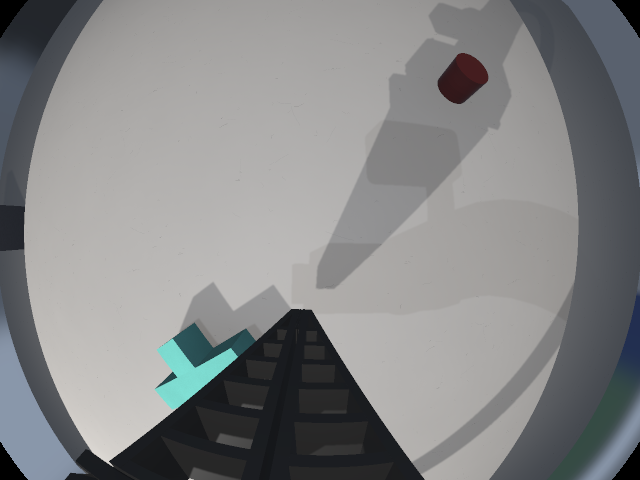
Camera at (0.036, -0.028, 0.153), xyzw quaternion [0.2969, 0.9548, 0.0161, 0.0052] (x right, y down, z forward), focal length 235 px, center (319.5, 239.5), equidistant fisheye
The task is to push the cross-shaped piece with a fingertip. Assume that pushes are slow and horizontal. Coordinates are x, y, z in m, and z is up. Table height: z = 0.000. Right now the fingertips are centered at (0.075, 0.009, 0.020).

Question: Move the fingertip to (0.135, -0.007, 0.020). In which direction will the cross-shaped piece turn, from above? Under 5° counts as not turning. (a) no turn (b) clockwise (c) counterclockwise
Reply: c

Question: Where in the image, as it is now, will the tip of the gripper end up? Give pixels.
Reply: (214, 342)

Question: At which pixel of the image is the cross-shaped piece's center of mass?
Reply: (205, 373)

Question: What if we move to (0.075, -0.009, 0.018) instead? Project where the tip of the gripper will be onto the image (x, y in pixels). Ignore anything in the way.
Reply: (284, 294)

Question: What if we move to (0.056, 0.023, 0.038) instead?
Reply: (343, 334)

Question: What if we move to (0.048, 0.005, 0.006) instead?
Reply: (333, 284)

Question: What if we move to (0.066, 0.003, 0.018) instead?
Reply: (308, 302)
